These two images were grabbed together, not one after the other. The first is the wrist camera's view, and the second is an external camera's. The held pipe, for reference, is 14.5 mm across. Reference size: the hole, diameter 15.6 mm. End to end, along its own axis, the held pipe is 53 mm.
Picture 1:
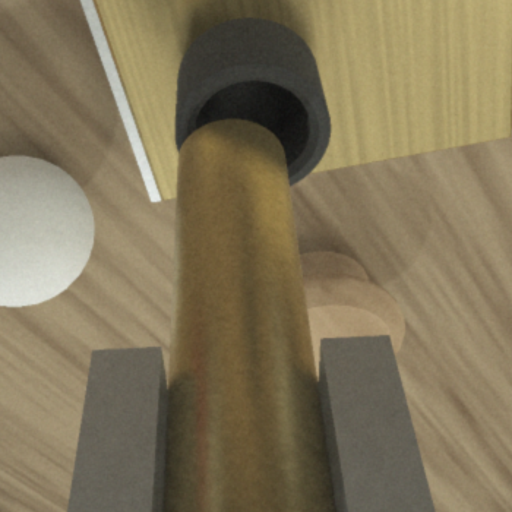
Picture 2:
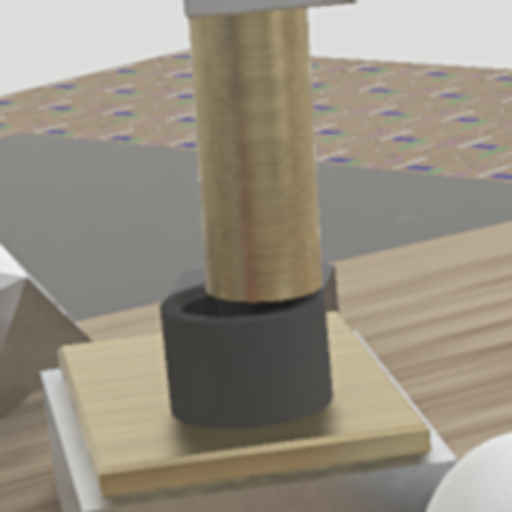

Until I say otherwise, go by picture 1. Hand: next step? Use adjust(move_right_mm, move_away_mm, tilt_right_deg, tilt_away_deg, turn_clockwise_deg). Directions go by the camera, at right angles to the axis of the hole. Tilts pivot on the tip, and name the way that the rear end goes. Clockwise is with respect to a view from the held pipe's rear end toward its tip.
adjust(3.1, -2.9, 0, -2, 0)
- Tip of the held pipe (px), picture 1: (231, 164)
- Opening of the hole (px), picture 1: (253, 135)
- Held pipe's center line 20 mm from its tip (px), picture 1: (237, 271)
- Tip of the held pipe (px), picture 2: (264, 286)
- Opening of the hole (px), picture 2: (241, 297)
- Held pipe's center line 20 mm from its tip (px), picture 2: (254, 127)
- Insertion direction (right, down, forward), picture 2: [0.08, 0.94, 0.34]
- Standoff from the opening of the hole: 2.0 mm
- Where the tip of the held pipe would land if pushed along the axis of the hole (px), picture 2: (265, 301)
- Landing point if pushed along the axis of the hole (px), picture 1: (231, 155)
